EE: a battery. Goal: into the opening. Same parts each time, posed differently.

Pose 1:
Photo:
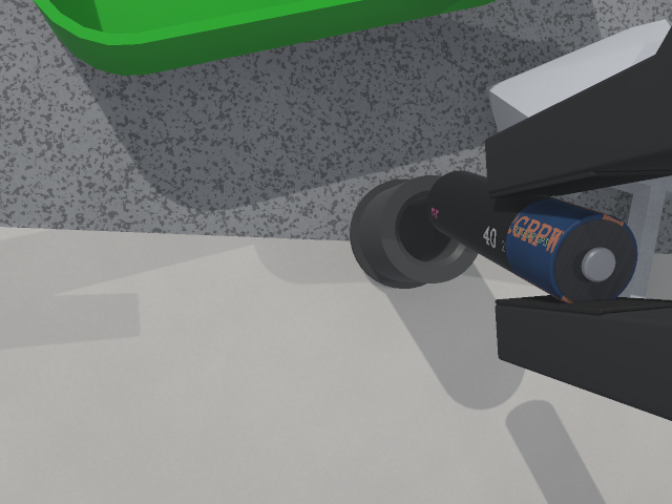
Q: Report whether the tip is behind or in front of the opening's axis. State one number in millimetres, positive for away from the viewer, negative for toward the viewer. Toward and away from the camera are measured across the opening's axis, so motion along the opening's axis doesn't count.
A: 1.9
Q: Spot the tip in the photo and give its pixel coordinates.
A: (457, 203)
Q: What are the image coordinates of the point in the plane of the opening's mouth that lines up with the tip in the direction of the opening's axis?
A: (436, 208)

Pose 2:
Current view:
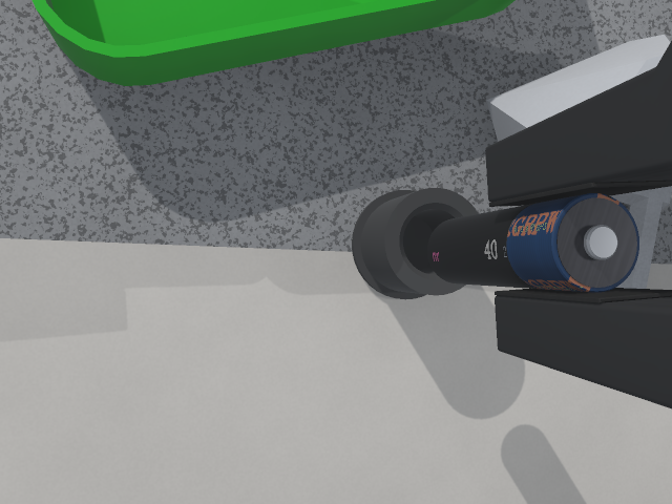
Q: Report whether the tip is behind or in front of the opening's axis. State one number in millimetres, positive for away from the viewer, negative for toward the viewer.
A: -0.3
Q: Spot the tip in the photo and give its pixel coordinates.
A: (457, 251)
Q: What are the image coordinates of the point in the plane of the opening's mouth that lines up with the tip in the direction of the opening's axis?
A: (436, 252)

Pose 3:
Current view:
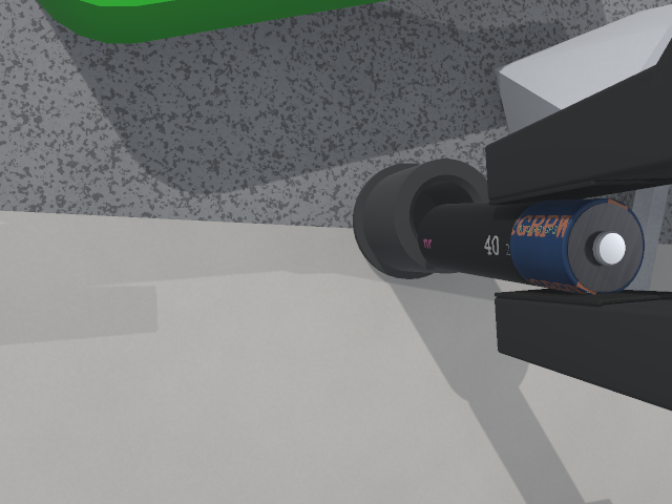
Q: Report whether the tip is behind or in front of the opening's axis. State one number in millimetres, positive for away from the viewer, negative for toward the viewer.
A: -2.1
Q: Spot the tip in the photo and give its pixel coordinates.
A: (447, 236)
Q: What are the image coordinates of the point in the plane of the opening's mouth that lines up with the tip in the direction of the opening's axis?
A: (441, 237)

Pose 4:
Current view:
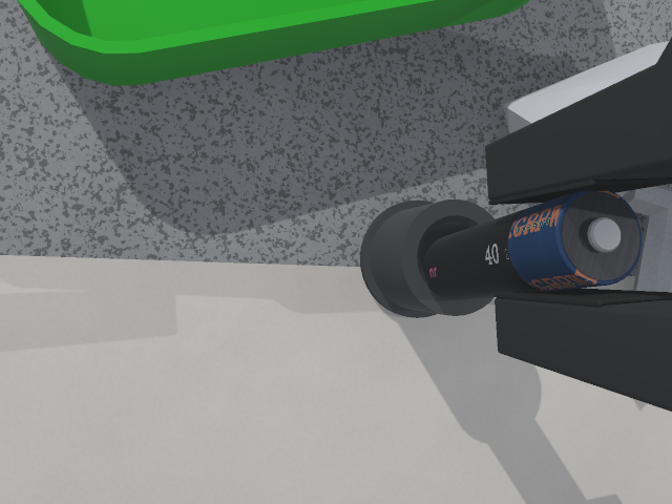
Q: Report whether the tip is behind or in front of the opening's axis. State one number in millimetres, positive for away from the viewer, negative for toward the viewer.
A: -1.0
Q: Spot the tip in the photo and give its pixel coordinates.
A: (453, 268)
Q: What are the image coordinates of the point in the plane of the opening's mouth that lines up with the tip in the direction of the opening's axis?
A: (452, 268)

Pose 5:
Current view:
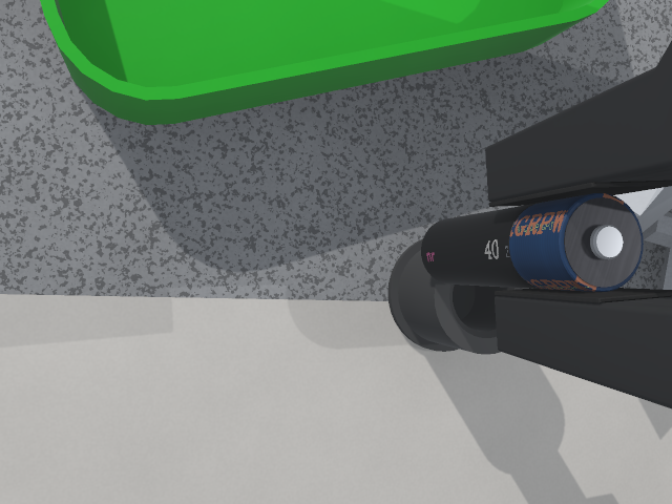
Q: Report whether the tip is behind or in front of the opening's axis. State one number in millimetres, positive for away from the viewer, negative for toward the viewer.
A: -9.3
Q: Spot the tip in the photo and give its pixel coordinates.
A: (450, 251)
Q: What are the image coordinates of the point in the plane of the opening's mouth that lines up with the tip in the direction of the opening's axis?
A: (449, 251)

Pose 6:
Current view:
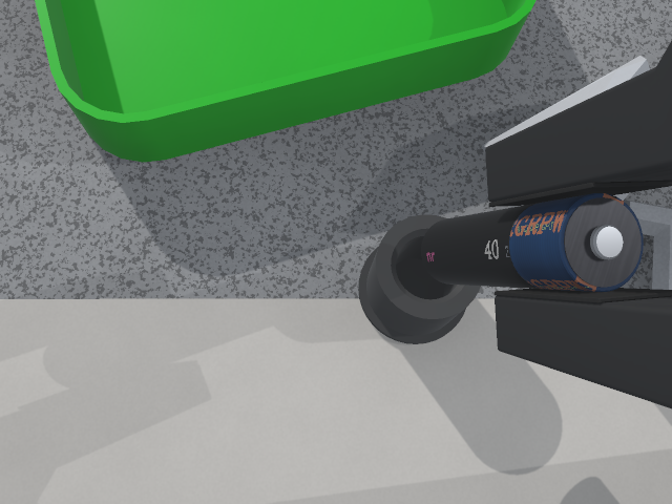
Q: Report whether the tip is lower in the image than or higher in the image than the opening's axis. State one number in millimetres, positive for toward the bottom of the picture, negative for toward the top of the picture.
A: 0.2
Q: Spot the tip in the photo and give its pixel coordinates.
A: (450, 251)
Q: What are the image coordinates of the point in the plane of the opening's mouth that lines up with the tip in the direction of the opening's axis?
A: (439, 266)

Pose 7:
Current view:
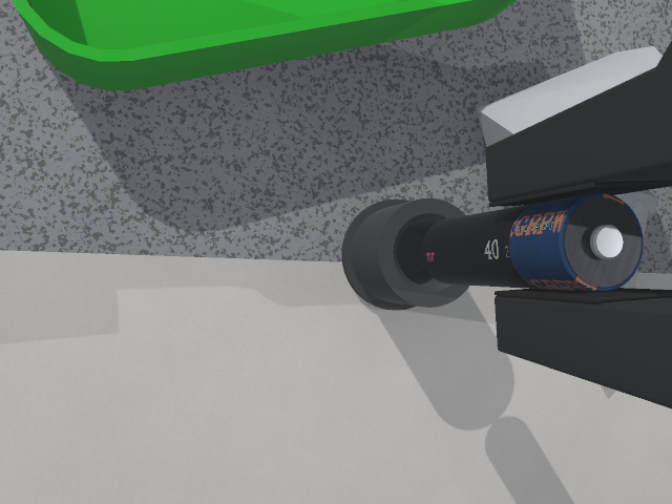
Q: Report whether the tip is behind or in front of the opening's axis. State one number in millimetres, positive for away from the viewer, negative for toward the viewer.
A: 0.0
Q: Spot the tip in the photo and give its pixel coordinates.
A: (450, 251)
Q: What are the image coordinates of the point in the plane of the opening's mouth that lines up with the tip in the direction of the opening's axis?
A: (430, 252)

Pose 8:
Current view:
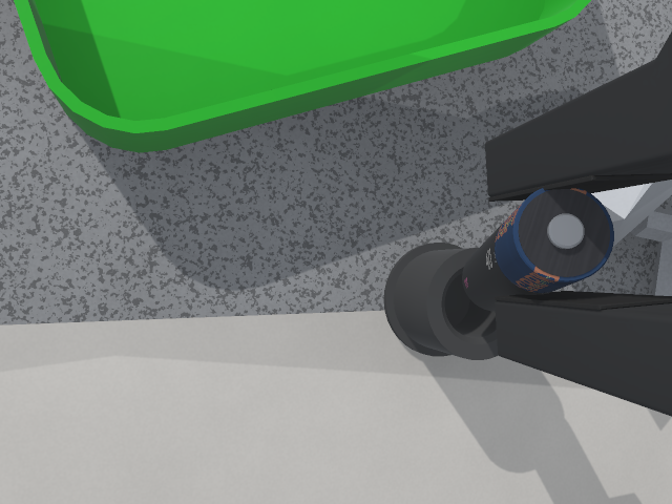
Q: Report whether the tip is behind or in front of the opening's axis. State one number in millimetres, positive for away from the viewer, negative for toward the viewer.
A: 0.2
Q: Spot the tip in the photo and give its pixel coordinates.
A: (494, 278)
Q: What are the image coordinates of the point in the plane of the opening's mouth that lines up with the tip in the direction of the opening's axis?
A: (481, 278)
